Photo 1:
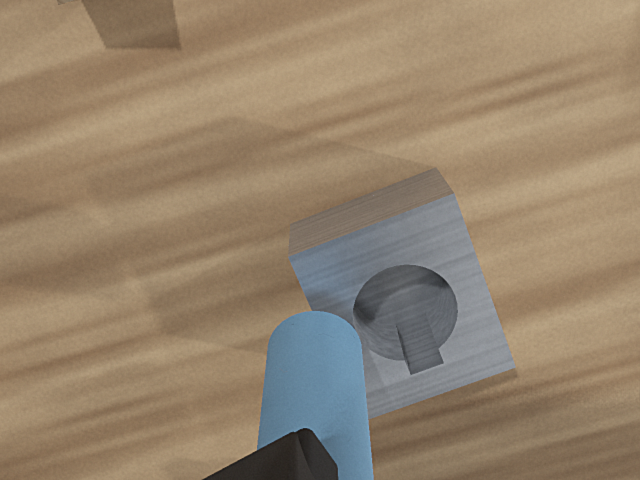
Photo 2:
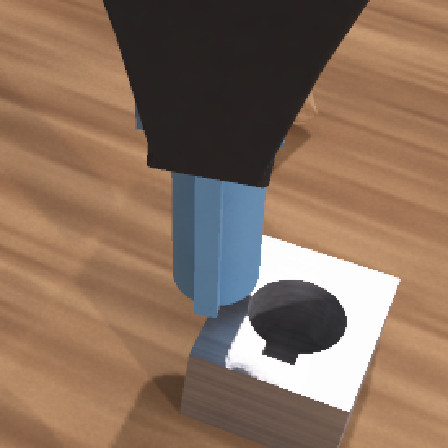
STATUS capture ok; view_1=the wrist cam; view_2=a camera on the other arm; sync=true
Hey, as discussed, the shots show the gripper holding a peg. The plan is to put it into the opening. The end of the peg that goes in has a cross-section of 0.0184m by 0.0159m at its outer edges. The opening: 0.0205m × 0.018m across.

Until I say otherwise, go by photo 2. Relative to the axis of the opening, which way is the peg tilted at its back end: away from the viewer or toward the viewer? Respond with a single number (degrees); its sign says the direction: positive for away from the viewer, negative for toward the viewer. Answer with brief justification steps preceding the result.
If it were straight, the peg would be seen about 43° from end-on
It's seen about 38° from end-on
Its back end leans 43 - 38 = 5° toward the viewer, so its tip points away from the viewer
=> -5

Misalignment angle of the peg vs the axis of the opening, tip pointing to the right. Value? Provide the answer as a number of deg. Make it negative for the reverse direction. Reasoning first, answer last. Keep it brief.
Tip at (215, 274)
20 mm back along its center line: (218, 203)
If it were straight, that would be at (229, 196)
The difference has a component of 9.2 px to the left
At about 5.84 px/mm, that's 9.2 / 5.84 = 1.6 mm
Its back end leans asin(1.6 / 20) = 5° that way, so its tip points to the right
=> 5

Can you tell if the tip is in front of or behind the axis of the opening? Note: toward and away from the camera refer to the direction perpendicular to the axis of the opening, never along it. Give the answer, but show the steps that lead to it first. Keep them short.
Photo 2: tip at (215, 274), opening at (297, 315)
Photo 1: tip at (314, 348), opening at (405, 313)
Let g be the gap along the axis, d the offset away from photo 2's camera, and s the offset to the right in photo 2
s ≈ -15.9 mm
In photo 2 it looks 4.0 mm out along the axis: 0.67 g + 0.74 d + 0.04 s = 4.0
In photo 1 it looks 1.4 mm out along the axis: 0.43 g - 0.87 d - 0.23 s = 1.4
Solving: g = 2.6 mm, d = 3.9 mm
=> behind

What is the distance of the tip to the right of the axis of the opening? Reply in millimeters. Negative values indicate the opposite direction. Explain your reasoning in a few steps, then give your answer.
Tip at (215, 274), opening at (297, 315)
Gap along the axis ≈ 2.6 mm
Pushed straight in, it lands at (214, 283)
Its miss has a component of 87.7 px to the left
Scale that way ≈ 5.53 px/mm
Offset = 87.7 / 5.53 = 15.9 mm
=> -15.9

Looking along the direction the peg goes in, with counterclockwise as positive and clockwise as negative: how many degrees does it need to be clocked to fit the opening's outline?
-10°

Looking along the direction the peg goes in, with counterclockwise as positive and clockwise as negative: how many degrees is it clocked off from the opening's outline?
10°
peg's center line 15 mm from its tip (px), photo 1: (314, 405)
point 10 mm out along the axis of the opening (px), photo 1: (413, 340)
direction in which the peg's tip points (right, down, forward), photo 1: [0.00, -0.44, 0.90]
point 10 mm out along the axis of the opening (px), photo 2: (306, 278)
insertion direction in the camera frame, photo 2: [0.03, 0.67, 0.74]
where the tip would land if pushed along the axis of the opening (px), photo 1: (314, 341)

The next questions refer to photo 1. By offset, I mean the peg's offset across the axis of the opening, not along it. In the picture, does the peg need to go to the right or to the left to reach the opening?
It needs to go to the right.

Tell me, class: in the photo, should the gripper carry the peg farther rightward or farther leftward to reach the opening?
It should carry it farther rightward.

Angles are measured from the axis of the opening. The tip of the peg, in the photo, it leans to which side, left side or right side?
right
